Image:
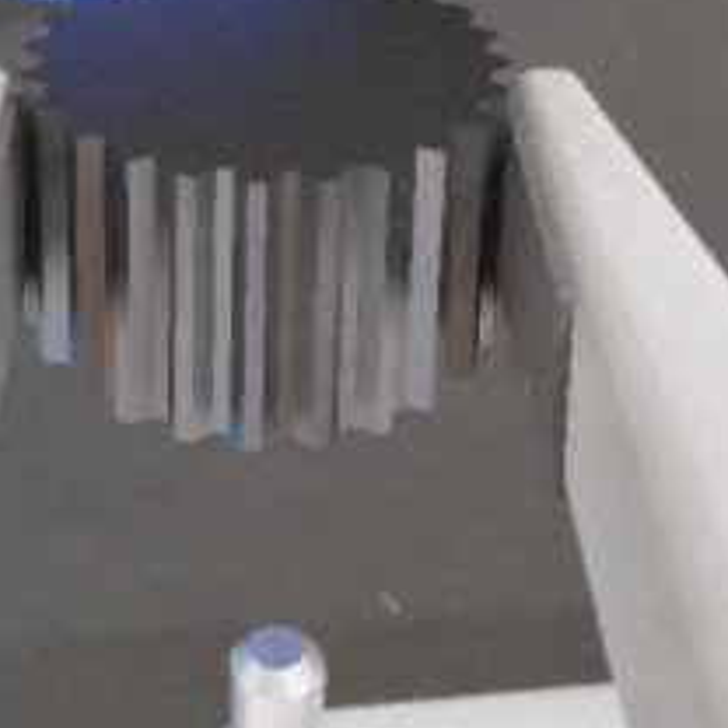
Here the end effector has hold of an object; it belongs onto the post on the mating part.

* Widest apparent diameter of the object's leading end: 433 px
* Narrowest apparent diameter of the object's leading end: 257 px
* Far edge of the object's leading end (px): x=262, y=176
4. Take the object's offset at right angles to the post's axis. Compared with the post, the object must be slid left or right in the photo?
Right
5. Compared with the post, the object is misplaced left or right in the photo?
Left
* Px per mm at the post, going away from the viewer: 11.6
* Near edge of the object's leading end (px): x=258, y=436
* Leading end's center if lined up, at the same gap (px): x=280, y=319
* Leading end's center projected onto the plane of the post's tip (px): x=258, y=613
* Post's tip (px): x=276, y=647
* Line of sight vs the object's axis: 56°
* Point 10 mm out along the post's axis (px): x=278, y=526
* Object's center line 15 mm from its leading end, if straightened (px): x=262, y=85
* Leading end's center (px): x=260, y=291
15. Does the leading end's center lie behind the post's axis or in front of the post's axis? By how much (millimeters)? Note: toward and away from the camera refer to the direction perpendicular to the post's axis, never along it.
Behind, 3.0 mm
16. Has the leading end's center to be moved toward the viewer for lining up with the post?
Yes
